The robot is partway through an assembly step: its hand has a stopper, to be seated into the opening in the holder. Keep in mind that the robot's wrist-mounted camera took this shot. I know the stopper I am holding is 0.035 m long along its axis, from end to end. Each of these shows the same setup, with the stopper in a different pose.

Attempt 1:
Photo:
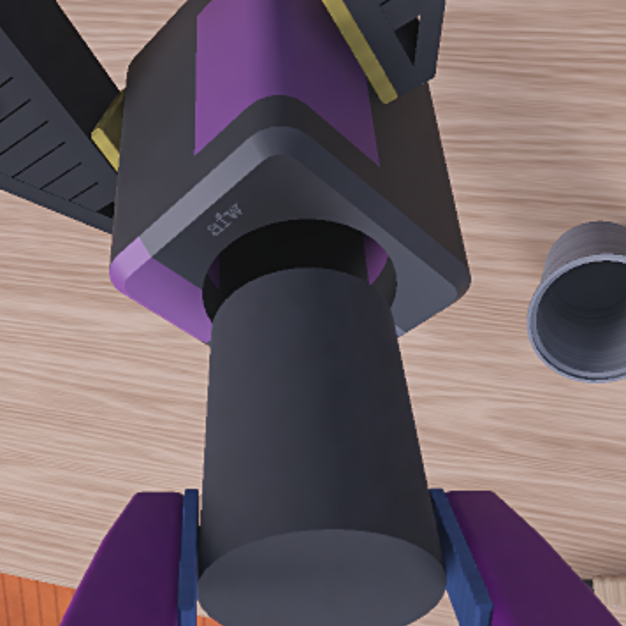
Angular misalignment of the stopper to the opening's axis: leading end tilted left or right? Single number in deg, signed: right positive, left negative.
0
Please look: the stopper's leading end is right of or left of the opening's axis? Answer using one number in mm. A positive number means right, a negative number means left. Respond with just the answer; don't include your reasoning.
0

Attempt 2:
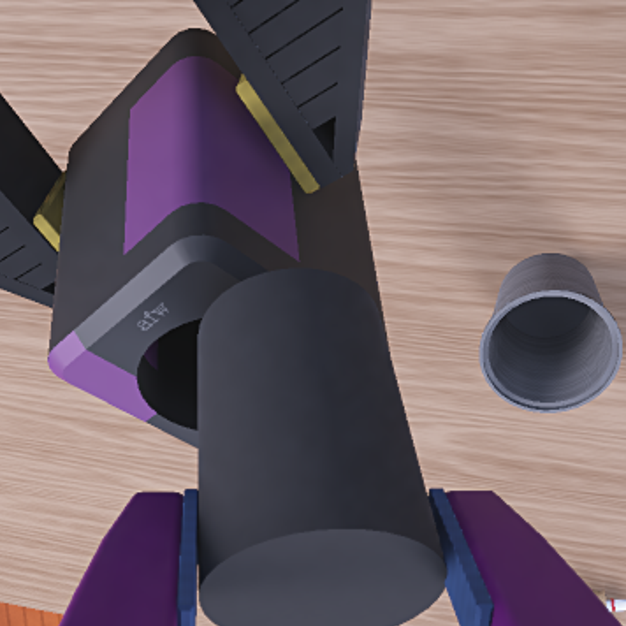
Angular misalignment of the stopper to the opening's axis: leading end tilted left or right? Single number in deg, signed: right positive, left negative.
-1
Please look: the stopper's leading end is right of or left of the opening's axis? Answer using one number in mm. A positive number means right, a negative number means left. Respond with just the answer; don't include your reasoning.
8

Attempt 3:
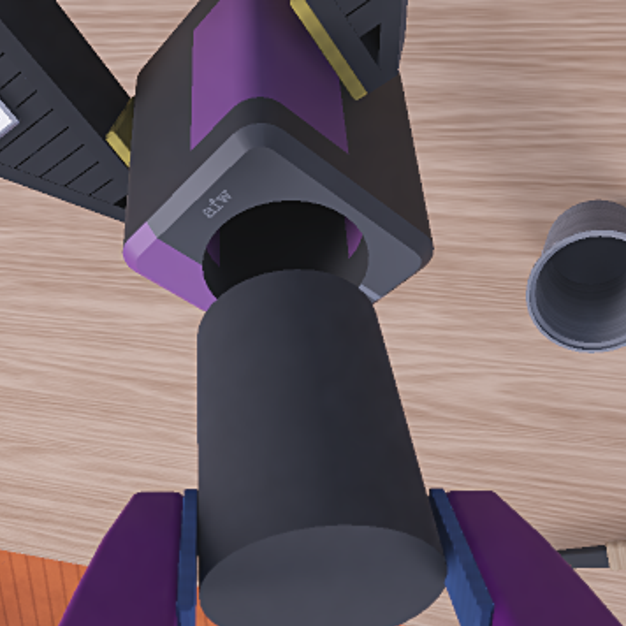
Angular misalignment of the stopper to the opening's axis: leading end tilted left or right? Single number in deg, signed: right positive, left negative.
-3
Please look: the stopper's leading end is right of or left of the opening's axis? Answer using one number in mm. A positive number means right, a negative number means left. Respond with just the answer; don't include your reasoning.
0

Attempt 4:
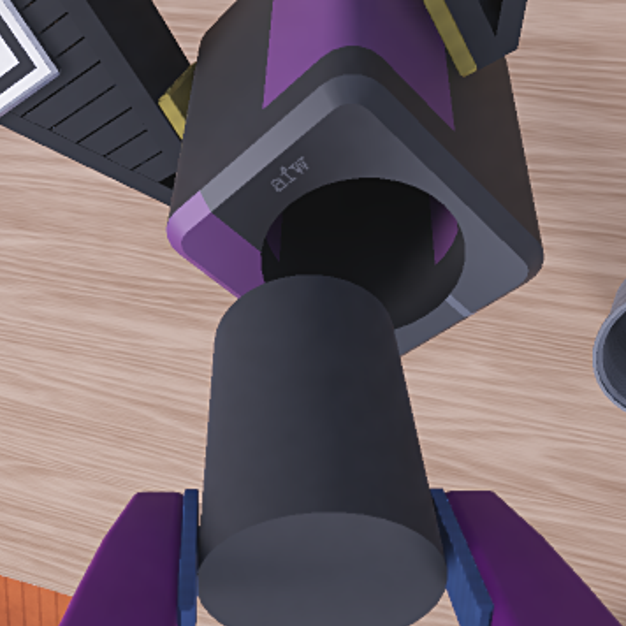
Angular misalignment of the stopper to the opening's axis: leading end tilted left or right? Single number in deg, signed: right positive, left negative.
-4
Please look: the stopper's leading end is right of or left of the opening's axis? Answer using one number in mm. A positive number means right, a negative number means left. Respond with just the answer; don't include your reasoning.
-7

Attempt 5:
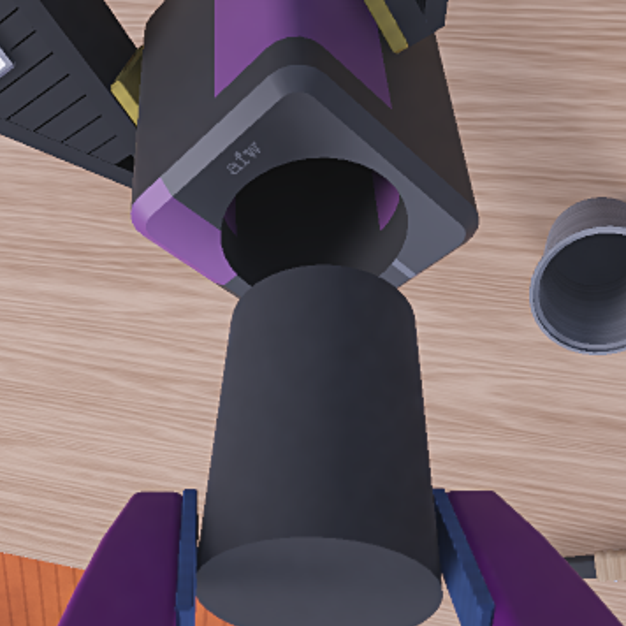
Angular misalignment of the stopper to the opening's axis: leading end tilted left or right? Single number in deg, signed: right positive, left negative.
5
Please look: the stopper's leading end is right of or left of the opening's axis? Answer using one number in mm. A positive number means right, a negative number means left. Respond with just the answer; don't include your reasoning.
0
